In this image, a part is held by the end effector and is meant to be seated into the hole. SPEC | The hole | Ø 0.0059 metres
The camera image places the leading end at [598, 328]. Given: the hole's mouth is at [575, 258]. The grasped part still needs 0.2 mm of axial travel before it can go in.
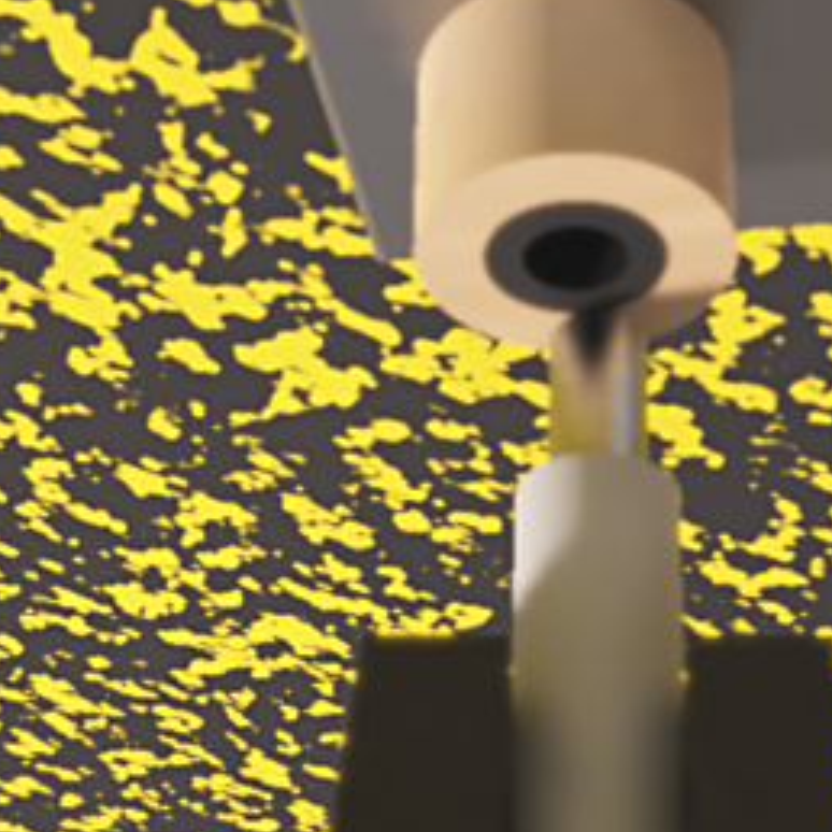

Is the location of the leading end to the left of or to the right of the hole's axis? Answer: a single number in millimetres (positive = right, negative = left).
+1.2

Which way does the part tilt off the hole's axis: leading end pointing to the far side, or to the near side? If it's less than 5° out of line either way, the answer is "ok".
ok

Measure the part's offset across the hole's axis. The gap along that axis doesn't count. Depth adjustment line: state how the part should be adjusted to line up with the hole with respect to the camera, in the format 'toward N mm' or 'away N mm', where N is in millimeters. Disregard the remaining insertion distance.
toward 6.2 mm
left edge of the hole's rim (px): [521, 259]
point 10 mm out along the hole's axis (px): [577, 415]
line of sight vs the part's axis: 55°
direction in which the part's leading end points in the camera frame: [0.01, -0.91, 0.42]
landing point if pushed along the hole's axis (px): [598, 325]
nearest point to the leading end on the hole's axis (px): [575, 261]
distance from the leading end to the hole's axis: 6.4 mm
